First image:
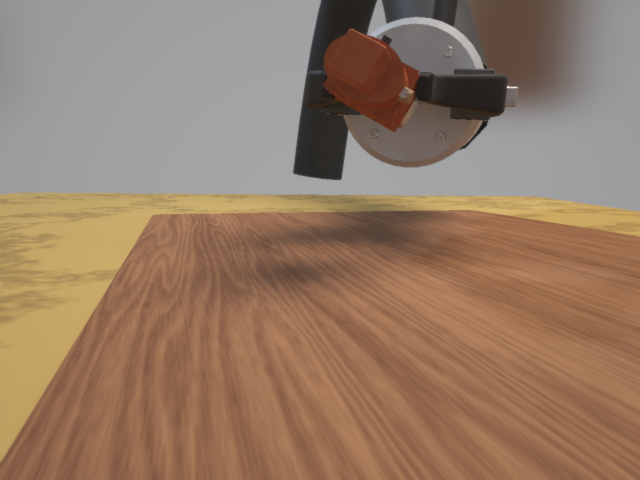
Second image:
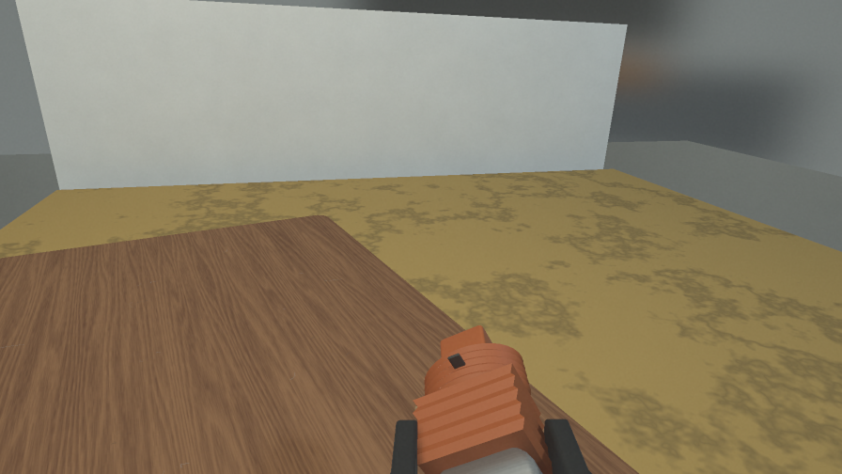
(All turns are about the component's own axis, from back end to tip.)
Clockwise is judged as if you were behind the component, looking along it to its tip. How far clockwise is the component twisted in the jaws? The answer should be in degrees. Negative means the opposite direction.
-25.9
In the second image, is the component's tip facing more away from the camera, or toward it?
Away
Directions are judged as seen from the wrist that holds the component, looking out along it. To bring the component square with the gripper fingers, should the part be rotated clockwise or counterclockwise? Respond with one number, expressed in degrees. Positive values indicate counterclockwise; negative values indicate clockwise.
-25.9
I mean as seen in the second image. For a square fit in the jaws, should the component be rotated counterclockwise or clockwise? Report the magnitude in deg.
Clockwise, 25.9°
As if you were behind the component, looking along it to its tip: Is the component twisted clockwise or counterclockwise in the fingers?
Counterclockwise
